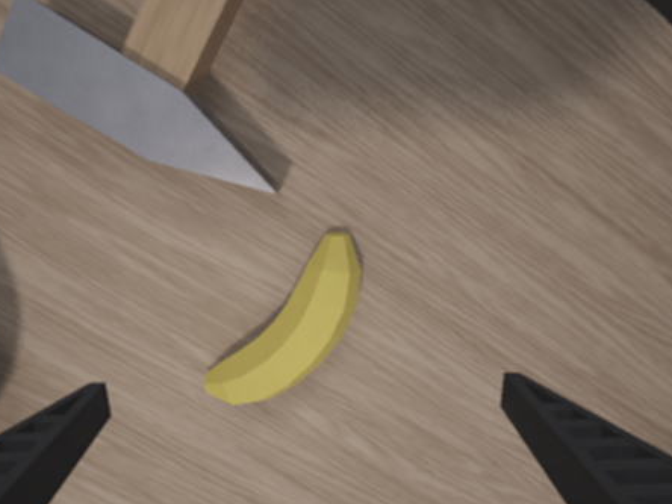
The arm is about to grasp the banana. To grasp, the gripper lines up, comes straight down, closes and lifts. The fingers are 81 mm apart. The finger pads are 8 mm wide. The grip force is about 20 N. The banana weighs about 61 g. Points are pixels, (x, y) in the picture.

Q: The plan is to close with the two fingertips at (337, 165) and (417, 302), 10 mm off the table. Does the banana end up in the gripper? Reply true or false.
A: false
